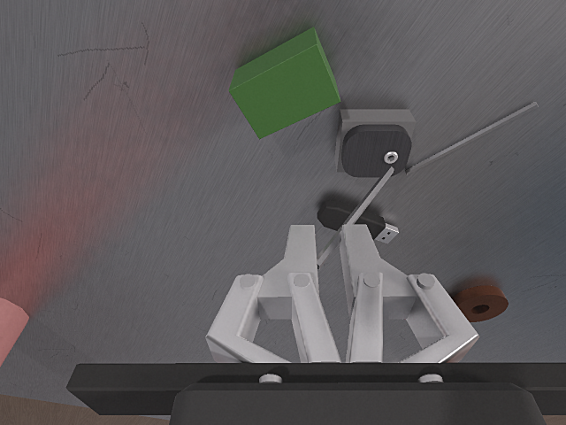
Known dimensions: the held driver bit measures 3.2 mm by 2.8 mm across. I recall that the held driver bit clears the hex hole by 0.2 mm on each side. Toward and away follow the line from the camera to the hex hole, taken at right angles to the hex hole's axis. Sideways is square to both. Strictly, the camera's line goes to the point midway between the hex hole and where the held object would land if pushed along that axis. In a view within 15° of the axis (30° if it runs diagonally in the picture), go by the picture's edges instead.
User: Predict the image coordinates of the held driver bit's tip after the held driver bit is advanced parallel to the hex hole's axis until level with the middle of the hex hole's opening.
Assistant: (385, 154)
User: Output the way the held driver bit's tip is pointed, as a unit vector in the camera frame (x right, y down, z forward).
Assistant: [0.56, -0.57, 0.60]
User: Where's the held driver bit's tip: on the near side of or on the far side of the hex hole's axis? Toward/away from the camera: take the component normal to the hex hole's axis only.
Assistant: near side
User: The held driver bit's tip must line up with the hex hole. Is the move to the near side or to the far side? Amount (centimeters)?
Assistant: far side, 0.31 cm
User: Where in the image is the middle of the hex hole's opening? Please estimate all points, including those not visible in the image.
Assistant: (391, 158)
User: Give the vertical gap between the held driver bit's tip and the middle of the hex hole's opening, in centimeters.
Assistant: 1.16 cm
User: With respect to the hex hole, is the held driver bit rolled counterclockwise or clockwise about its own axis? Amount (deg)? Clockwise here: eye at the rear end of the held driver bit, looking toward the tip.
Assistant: Hard to tell from this view: probably between 8 degrees clockwise and 34 degrees counterclockwise. I'd look again from closer, or from another side.
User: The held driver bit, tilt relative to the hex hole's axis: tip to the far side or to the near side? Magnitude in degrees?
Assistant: far side, 18 degrees
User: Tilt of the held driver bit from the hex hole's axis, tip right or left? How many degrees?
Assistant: right, 29 degrees
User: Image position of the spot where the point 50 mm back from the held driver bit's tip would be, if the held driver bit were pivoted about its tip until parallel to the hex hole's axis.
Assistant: (423, 257)
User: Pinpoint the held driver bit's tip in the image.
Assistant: (390, 169)
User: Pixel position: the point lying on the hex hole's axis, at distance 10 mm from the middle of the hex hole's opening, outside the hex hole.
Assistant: (395, 170)
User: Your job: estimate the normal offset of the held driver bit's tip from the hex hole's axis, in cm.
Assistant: 0.36 cm
